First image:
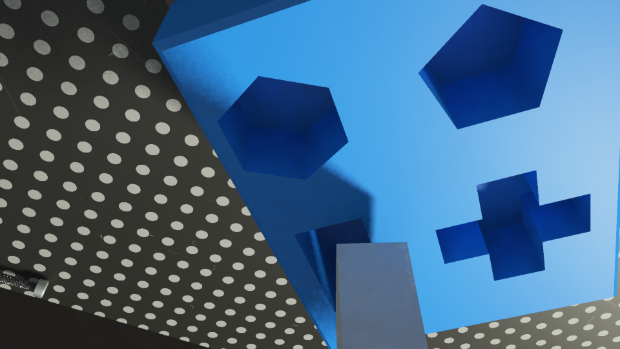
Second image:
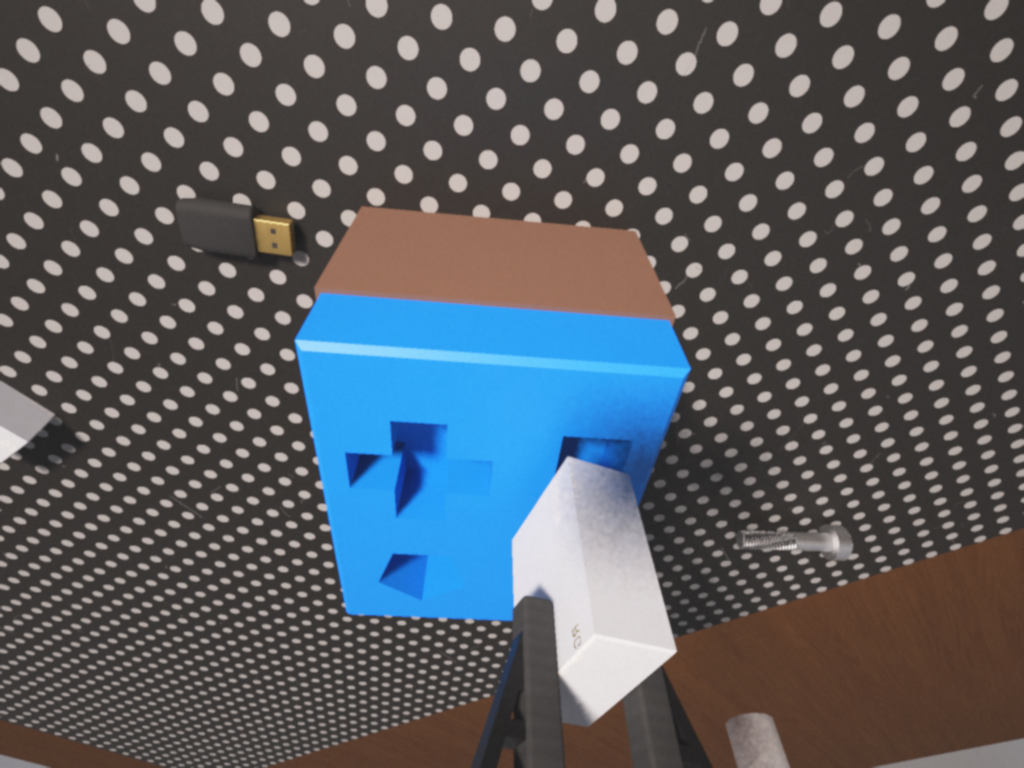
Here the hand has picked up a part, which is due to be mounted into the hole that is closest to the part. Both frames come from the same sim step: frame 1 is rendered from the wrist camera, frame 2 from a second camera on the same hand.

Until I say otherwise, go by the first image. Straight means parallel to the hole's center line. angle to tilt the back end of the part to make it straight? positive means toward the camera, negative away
+2°
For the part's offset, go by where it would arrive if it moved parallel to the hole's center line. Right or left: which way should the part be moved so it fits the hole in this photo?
left
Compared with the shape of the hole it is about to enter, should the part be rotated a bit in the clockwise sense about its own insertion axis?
No
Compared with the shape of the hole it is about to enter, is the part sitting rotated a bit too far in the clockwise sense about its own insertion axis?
Yes
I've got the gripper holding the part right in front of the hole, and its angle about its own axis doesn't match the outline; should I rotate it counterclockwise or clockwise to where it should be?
Rotate it 17° counterclockwise.
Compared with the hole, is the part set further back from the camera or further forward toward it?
Further forward
